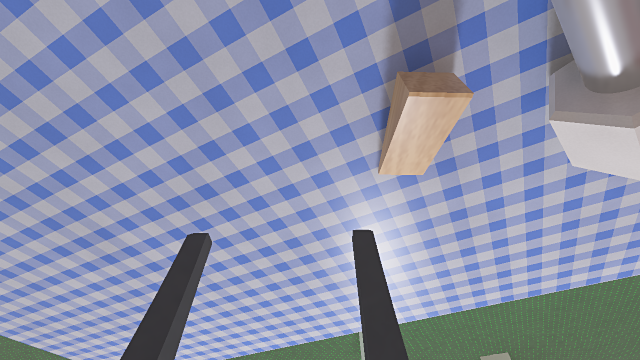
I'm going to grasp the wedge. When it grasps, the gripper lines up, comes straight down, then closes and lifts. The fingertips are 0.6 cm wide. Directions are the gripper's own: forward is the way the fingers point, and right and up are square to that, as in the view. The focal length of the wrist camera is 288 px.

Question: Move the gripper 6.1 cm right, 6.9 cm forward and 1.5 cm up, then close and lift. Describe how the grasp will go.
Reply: It's held firmly, and lifts cleanly.

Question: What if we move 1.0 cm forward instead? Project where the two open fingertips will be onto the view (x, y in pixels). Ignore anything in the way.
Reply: [218, 215] and [349, 212]

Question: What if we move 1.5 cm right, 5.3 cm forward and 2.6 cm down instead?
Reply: [278, 189] and [369, 187]
